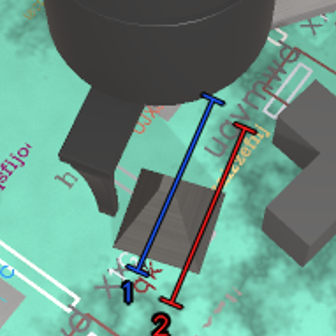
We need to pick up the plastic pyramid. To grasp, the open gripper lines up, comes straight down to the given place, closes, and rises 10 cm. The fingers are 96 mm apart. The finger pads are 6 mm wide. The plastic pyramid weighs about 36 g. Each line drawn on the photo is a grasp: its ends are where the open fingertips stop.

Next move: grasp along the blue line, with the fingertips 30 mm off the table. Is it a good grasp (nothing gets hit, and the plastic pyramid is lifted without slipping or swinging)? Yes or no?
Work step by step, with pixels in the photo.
Open fingertips: (137, 270) and (212, 99)
Way in: clear.
The fingers overlap it by 19 mm from their tips.
Width at the pads: 21 mm
Once gripped, the pads press on it about 20° from head-on.
Weight: about 36 g
Center of mass: (169, 210), 0 mm horizontally from the middle of where it's gripped
The pads can hold that.
Answer: Yes
